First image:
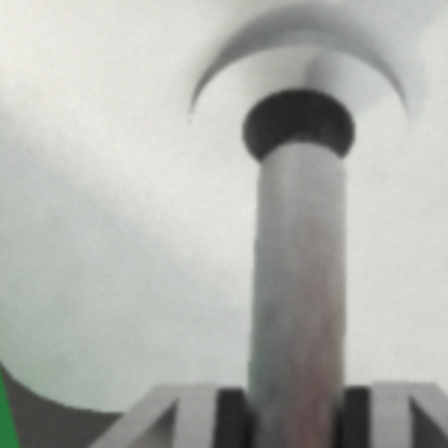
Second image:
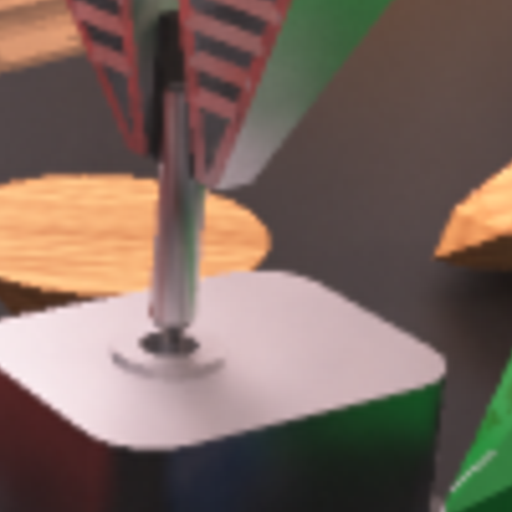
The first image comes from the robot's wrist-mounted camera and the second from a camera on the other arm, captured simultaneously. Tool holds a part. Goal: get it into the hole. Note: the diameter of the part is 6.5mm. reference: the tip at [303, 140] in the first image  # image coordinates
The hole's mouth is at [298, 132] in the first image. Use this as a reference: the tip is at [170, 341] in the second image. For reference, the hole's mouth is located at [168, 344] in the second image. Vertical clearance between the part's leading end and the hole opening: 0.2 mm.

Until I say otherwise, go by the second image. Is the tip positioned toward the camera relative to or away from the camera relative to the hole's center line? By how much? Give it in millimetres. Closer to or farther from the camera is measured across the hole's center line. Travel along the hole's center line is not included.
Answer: 0.6 mm away
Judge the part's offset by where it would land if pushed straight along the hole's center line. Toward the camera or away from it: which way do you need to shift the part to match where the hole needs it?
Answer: Toward
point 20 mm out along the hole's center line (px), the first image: [297, 332]
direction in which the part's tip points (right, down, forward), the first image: [0.04, -0.79, 0.61]
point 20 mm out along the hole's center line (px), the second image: [176, 207]
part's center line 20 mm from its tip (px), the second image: [181, 205]
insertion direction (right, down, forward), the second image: [-0.04, 0.92, 0.39]
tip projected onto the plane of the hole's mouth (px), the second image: [170, 342]
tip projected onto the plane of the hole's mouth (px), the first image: [303, 138]
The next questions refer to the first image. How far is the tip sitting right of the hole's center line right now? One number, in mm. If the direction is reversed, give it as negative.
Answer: 0.4
